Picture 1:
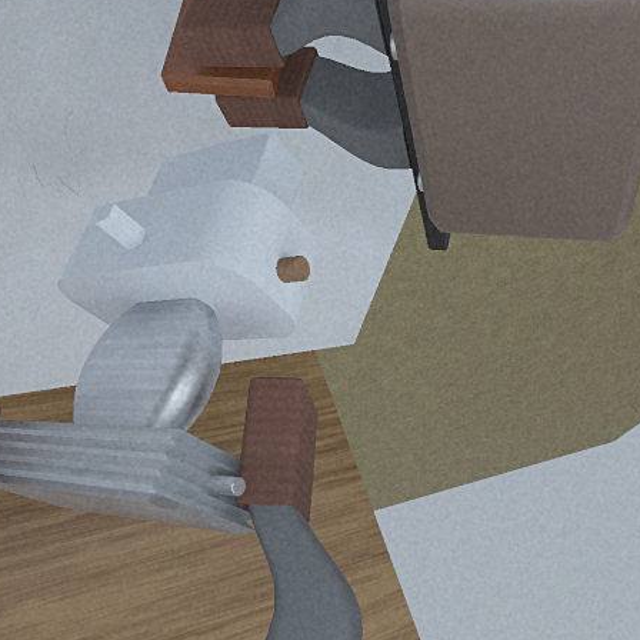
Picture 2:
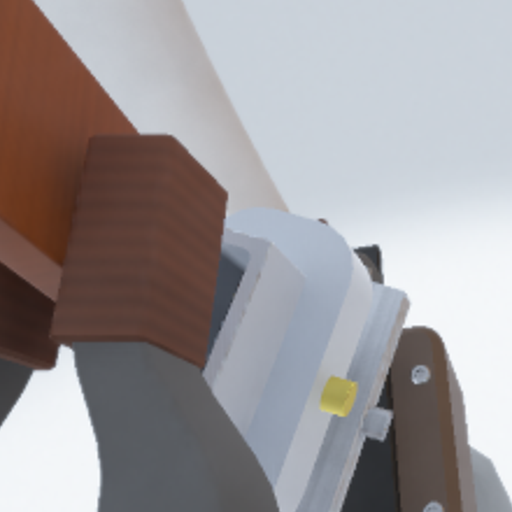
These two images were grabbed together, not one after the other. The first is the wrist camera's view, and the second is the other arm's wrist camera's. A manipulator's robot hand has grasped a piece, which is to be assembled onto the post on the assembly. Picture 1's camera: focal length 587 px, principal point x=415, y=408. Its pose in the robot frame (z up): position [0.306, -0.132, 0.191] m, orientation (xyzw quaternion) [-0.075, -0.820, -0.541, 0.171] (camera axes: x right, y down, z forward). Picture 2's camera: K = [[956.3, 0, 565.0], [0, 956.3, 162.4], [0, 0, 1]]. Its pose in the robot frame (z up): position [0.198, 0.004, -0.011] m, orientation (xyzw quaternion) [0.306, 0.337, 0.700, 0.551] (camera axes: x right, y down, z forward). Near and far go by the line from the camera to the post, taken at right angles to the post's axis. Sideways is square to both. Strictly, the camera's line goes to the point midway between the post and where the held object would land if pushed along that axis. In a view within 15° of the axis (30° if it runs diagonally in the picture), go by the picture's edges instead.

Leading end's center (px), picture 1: x=232, y=164
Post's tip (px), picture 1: x=217, y=90
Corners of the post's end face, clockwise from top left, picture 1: x=162, y=80, x=268, y=86, x=271, y=99, x=168, y=93
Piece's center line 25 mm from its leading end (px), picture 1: x=195, y=257
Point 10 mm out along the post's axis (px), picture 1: x=209, y=122
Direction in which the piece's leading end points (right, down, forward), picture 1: [0.20, -0.91, 0.35]
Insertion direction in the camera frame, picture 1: [0.06, -0.93, 0.35]
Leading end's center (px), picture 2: x=191, y=337
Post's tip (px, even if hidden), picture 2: x=123, y=232
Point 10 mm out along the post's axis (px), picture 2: x=155, y=264
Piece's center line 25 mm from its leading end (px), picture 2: x=246, y=367
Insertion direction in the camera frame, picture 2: [-0.02, -0.49, -0.87]
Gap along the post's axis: 20 mm
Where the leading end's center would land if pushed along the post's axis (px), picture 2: x=129, y=281
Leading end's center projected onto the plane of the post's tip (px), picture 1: x=247, y=95
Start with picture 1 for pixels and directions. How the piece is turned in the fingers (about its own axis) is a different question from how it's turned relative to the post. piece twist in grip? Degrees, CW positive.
-25°
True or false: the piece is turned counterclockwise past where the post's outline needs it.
True
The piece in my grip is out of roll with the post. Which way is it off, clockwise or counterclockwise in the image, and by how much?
Counterclockwise, by 25°.
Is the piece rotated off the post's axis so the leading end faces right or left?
Right
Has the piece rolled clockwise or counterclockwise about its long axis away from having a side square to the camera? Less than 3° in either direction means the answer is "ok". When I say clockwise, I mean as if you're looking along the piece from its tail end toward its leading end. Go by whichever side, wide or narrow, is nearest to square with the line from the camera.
Clockwise
